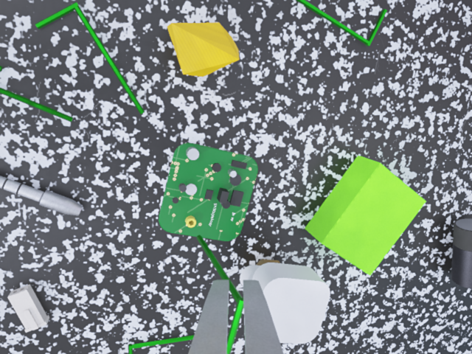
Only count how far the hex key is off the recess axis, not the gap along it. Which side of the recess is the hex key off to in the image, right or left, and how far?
Right, 1.4 mm
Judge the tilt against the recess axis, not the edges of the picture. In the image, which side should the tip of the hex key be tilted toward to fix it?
Right
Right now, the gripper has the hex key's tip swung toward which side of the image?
Left
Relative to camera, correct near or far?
Far
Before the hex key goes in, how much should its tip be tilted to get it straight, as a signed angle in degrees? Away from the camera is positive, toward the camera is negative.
+3.3°
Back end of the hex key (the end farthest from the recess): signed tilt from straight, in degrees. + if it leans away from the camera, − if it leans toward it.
3.3°
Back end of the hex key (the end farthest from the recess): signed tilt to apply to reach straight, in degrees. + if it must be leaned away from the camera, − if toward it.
-3.3°
